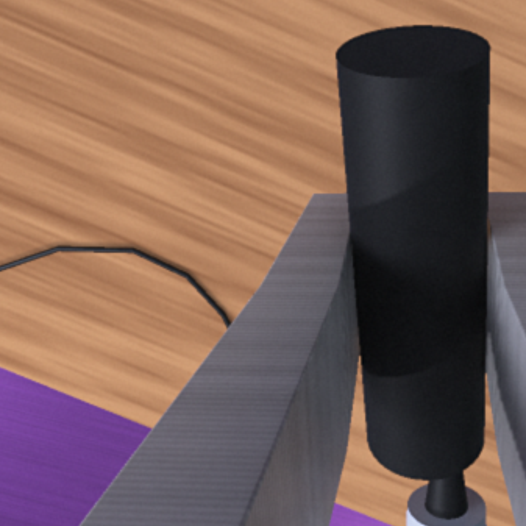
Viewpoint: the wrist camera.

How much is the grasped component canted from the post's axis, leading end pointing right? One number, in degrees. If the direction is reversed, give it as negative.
1

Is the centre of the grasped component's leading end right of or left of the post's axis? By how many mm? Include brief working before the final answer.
Leading end at [425, 435], post at [446, 448]
Gap along the axis ≈ 1.9 mm
Pushed straight on, it lands at [425, 448]
Its miss has a component of 21.4 px left
Scale that way ≈ 7.74 px/mm
Offset = 21.4 / 7.74 = 2.8 mm
Answer: 2.8 mm left

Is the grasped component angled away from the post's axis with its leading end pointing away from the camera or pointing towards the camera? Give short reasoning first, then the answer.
If it were straight, the grasped component would be seen about 58° from end-on
It's seen about 44° from end-on
Its rear end leans 58 - 44 = 14° towards the camera, so its leading end points away from the camera
Answer: Away

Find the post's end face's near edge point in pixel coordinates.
[447, 455]

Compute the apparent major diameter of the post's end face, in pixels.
27

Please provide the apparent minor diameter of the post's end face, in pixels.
15

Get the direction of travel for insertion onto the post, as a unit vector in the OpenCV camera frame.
[0.03, 0.96, 0.27]

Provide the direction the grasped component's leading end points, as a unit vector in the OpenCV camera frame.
[0.07, 0.87, 0.49]

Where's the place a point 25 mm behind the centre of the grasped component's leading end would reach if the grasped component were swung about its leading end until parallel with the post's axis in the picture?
[425, 253]
